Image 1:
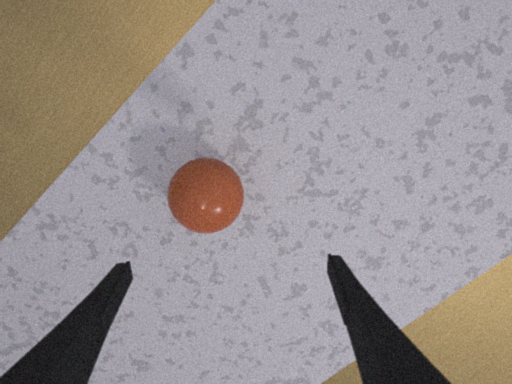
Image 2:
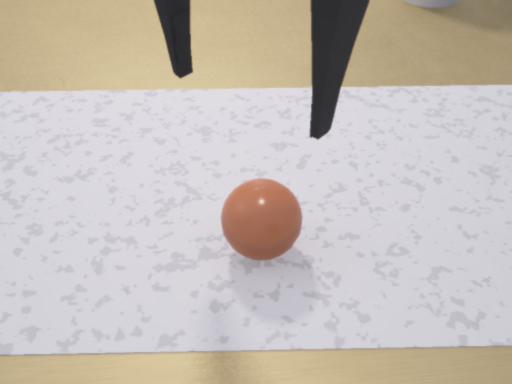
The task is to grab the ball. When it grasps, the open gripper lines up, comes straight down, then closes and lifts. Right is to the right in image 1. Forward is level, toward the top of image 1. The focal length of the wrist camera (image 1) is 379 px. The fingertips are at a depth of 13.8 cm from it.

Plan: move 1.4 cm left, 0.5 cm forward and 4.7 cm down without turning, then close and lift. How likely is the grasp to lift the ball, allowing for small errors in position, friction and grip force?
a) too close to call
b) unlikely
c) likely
a
